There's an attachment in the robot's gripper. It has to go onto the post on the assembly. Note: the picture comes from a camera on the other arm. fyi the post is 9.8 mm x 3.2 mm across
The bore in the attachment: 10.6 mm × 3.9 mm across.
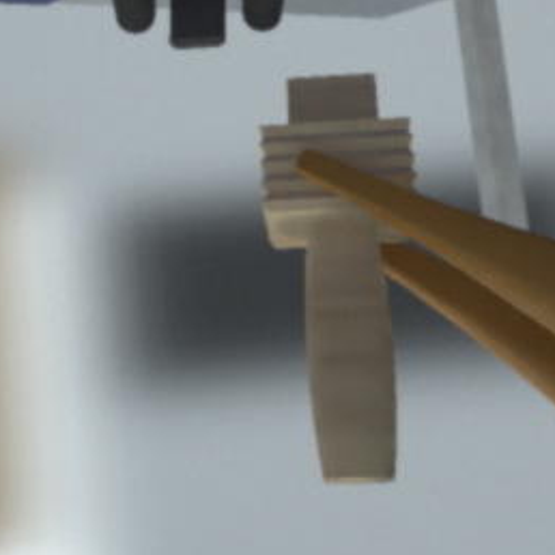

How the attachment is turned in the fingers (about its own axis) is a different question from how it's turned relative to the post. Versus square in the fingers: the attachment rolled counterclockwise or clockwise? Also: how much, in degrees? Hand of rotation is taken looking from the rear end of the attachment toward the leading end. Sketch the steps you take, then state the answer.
Across its leading end, its midline runs from [287, 88] to [374, 83]
Square in the fingers, that would run from [287, 88] to [374, 83]
So it's rolled about 0°
Answer: 0°

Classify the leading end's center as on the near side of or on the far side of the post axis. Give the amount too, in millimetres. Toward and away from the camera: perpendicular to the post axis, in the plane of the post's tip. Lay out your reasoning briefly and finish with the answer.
Leading end at [330, 85], post at [197, 46]
Gap along the axis ≈ 1.7 mm
Pushed straight on, it lands at [330, 77]
Its miss has a component of 36.1 px to the far side
Scale that way ≈ 2.56 px/mm
Offset = 36.1 / 2.56 = 14.1 mm
Answer: 14.1 mm to the far side

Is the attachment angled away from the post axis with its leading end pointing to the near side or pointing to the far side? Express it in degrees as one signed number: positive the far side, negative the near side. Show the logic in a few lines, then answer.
Leading end at [330, 85]
50 mm back along its center line: [351, 368]
If it were straight, that would be at [349, 368]
The difference has a component of 0.1 px to the near side
At about 1.25 px/mm, that's 0.1 / 1.25 = 0.1 mm
Its rear end leans asin(0.1 / 50) = 0° that way
Answer: 0

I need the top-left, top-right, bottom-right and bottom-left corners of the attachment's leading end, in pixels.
[285, 77], [375, 72], [373, 93], [288, 99]

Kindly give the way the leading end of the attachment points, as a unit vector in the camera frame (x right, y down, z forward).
[-0.02, -0.89, 0.45]

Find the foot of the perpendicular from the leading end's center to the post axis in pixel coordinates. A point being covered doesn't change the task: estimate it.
[197, 55]

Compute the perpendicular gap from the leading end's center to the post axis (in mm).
27.0
